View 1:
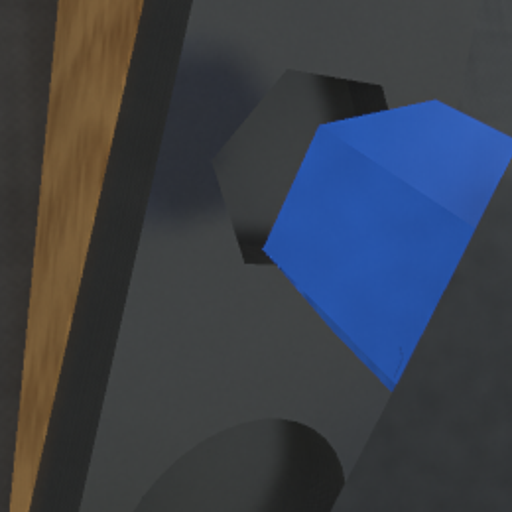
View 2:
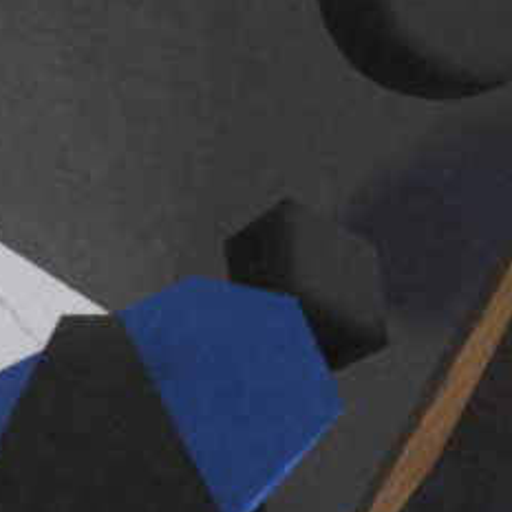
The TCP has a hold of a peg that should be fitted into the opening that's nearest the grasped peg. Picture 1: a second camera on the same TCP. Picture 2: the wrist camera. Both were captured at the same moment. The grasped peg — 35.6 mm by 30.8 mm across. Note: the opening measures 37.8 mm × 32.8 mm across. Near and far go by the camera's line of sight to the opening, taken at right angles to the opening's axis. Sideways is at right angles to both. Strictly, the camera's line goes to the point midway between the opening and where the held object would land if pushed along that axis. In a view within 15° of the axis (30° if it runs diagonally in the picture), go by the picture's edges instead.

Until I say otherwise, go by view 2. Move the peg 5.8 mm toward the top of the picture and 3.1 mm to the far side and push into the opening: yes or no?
No. Tilt the peg's back end 7° to the far side, pivoting on its tip. Twist it 20° clockwise, as seen from its back end. Then make that move, and guide it straight in.
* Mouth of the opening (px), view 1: (316, 170)
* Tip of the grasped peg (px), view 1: (384, 214)
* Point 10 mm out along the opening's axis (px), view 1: (346, 183)
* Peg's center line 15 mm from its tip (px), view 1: (438, 253)
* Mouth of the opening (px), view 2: (300, 291)
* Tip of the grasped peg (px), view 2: (237, 375)
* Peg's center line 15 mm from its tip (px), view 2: (190, 410)
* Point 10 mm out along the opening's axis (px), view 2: (273, 309)
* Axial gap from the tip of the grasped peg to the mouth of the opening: 31.8 mm
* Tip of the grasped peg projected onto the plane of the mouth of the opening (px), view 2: (330, 308)
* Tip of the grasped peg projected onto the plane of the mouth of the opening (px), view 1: (281, 169)
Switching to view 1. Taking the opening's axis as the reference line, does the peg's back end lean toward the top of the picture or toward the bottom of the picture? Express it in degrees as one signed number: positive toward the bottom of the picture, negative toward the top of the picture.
+7
